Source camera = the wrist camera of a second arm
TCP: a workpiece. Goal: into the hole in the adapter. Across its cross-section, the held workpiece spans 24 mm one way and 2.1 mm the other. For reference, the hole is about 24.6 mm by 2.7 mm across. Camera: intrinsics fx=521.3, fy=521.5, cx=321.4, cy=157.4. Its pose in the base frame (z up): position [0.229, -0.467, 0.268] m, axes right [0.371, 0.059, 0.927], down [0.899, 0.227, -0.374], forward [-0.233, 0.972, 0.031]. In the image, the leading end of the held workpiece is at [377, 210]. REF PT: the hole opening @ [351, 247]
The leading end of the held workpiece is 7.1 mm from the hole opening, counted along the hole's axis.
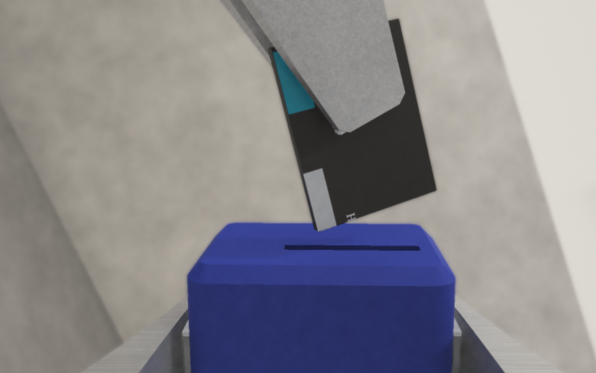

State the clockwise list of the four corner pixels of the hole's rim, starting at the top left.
[284, 244], [418, 245], [421, 250], [283, 249]
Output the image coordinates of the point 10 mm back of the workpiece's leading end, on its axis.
[364, 156]
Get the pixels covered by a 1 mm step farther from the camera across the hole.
1.8
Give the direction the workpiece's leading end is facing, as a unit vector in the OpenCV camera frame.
[0.24, 0.96, 0.14]
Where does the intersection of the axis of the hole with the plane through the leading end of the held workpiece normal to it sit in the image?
[352, 209]
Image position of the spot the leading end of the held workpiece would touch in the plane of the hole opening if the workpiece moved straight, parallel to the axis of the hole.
[376, 248]
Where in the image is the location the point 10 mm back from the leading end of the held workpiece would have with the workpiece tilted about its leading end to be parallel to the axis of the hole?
[378, 154]
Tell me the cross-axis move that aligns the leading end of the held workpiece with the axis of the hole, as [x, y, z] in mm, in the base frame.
[-1.7, -0.1, -4.2]
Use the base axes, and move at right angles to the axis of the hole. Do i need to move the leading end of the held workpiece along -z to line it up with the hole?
Yes
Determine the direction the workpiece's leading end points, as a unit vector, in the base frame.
[0.92, 0.37, -0.13]
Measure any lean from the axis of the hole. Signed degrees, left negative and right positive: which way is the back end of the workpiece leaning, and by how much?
-14°
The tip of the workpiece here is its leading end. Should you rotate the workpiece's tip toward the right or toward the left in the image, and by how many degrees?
Toward the left, 14°
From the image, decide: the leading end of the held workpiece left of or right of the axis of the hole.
Right
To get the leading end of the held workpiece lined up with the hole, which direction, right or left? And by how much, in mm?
4.5 mm left
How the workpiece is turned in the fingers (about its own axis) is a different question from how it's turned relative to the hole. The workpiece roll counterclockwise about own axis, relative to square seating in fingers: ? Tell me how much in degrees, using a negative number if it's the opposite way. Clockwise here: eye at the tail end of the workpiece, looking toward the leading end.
3
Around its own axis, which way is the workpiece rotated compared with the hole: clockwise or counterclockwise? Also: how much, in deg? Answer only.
22 degrees counterclockwise
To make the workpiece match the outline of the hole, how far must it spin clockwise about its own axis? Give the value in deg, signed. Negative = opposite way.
22
